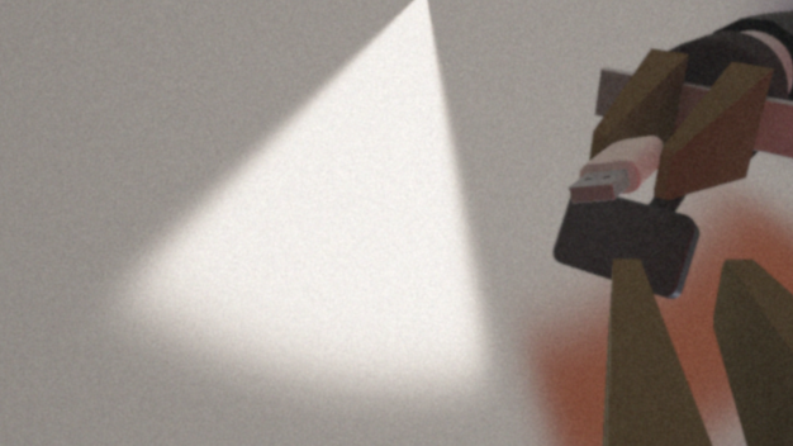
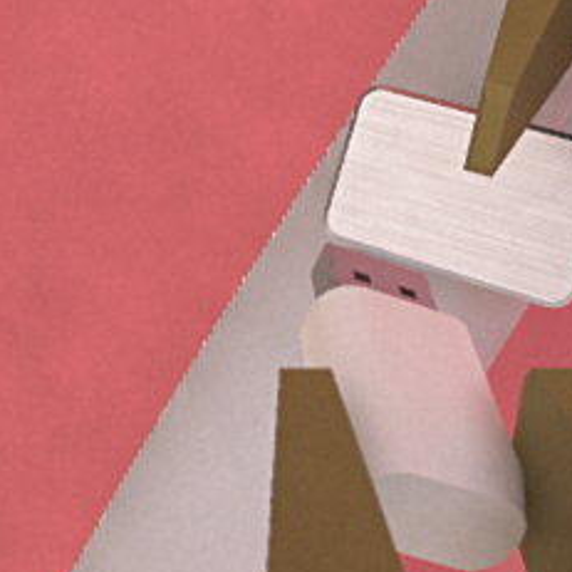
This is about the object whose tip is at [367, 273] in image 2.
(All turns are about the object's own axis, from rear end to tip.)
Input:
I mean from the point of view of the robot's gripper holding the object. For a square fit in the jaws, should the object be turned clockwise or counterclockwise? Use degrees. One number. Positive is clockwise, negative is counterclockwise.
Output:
-20

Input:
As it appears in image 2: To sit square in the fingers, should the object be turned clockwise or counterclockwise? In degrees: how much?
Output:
counterclockwise, 20°
